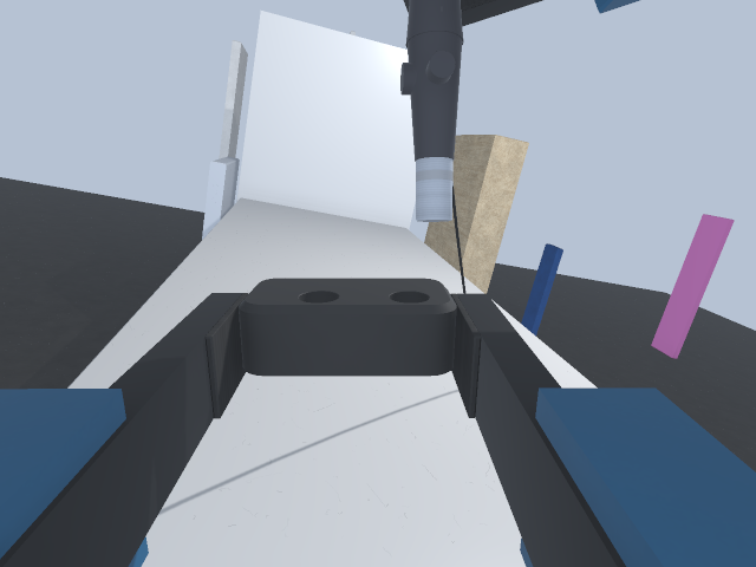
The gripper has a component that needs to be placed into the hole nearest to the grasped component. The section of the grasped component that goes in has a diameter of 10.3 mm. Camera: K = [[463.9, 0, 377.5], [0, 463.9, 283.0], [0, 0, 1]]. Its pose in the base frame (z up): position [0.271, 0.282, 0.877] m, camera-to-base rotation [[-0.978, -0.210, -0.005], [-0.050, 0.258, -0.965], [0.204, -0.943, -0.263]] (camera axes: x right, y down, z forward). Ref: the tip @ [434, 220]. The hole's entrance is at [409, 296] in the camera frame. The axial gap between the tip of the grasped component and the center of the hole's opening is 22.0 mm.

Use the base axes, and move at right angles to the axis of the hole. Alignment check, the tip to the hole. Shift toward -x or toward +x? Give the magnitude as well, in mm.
+x, 6 mm

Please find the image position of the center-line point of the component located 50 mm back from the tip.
[434, 37]

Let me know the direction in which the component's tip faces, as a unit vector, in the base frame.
[-0.22, 0.19, -0.96]

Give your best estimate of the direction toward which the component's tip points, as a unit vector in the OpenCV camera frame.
[0.01, 1.00, 0.07]

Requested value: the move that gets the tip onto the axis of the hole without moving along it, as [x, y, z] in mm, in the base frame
[6.4, 1.9, -1.3]

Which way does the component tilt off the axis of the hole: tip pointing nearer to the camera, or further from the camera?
nearer

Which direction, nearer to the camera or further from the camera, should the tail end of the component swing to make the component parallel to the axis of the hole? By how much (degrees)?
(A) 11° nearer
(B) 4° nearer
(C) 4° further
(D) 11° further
A

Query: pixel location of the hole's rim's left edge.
[389, 296]

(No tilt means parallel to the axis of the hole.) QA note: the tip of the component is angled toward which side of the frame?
Right

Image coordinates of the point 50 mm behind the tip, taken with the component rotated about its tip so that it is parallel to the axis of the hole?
[441, 23]

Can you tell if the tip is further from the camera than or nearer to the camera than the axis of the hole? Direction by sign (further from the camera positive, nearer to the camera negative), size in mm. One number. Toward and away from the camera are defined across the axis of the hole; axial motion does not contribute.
2

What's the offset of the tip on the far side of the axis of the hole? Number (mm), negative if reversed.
2

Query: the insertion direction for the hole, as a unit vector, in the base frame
[-0.20, -0.01, -0.98]

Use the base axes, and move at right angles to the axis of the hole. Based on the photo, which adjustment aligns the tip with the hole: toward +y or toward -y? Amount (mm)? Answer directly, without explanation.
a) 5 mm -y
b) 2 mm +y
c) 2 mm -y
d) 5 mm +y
b

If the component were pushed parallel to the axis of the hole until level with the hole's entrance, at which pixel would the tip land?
[431, 295]

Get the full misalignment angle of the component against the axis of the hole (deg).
11°
